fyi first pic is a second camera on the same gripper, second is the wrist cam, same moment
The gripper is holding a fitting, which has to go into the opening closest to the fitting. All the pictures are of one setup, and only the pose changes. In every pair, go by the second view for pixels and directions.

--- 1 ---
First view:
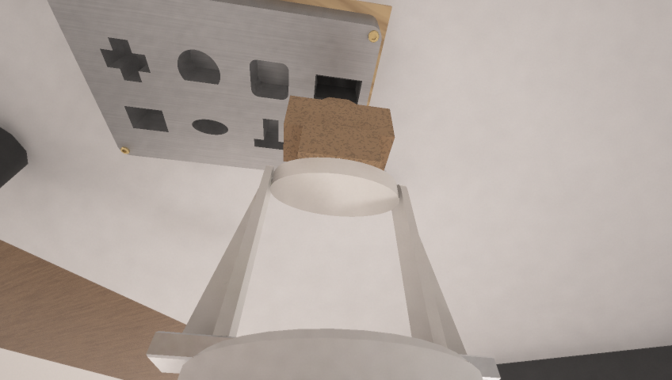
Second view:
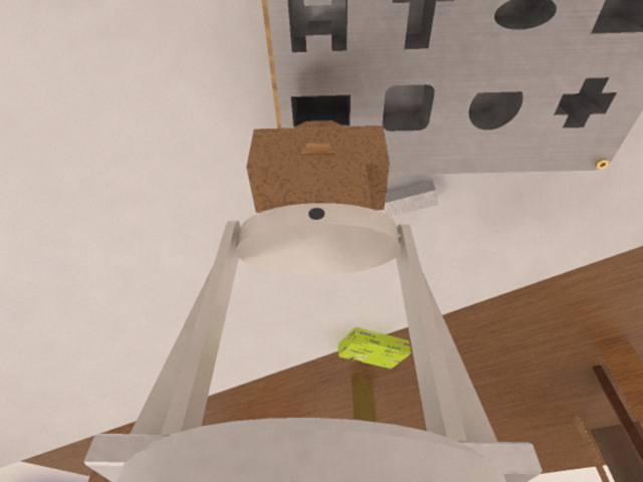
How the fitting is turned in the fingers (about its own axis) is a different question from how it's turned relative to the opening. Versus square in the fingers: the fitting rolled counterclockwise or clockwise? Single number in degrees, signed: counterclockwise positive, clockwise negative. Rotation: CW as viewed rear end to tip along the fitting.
3

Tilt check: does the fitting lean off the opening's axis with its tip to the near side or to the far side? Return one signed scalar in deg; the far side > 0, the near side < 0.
0

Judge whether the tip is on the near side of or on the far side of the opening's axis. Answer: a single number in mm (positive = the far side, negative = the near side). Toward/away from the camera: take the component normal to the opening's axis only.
0
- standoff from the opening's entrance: 18 mm

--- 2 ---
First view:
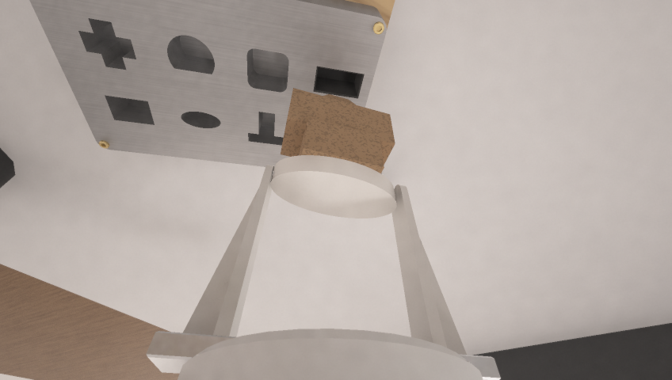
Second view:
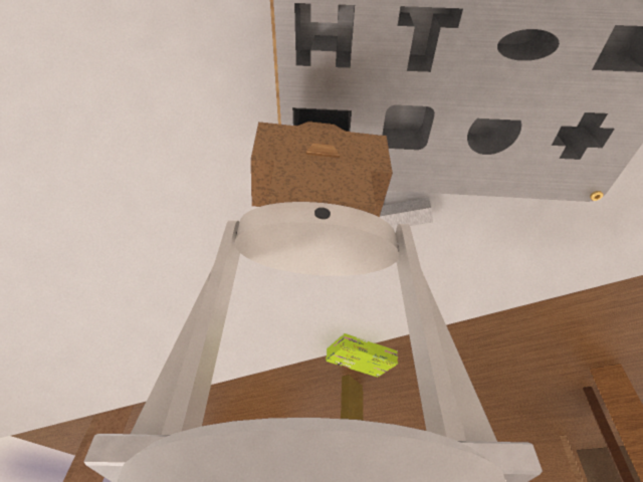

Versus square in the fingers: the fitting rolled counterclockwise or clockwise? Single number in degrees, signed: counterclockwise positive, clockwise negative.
-5

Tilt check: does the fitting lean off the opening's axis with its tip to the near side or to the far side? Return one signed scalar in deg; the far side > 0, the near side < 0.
1

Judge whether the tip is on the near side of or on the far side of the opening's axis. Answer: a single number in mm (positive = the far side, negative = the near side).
-5
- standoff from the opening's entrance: 15 mm

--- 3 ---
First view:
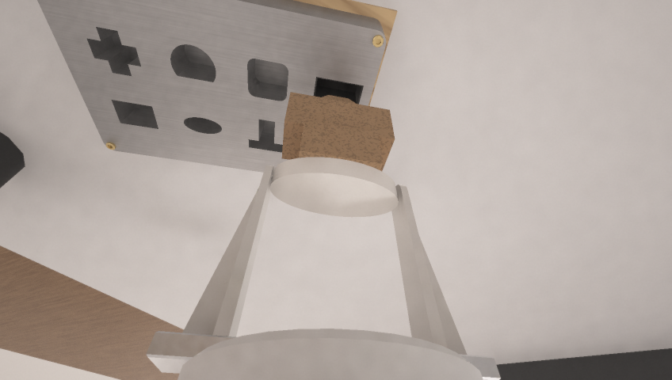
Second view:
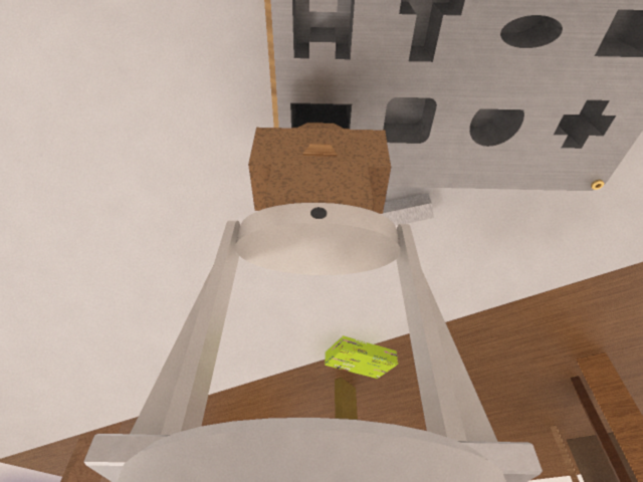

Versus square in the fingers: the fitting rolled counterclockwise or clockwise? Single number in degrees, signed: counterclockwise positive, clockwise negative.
0

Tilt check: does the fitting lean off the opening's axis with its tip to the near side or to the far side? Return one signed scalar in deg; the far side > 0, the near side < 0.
0

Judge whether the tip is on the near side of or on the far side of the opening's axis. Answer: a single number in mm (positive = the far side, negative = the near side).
0
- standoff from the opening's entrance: 10 mm
